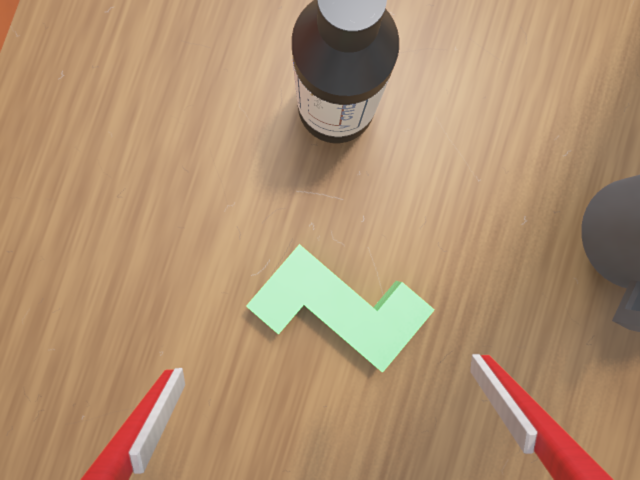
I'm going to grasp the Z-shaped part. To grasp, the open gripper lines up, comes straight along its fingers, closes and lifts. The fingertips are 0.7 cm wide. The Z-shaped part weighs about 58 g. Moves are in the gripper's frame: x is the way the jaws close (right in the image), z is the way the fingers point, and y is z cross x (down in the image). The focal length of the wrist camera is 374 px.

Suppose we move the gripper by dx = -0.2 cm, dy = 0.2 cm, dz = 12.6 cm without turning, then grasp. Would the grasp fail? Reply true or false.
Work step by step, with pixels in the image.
Open fingertips: [243, 251] and [385, 246]
Their height above the table: 1.1 cm
Way in: clear.
The fingers overlap it by 0.9 cm from their tips.
They meet a corner or a slope.
That's too steep for friction to hold.
Answer: true

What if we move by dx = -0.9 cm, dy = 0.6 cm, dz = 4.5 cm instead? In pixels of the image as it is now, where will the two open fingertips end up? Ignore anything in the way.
[198, 321] and [407, 312]
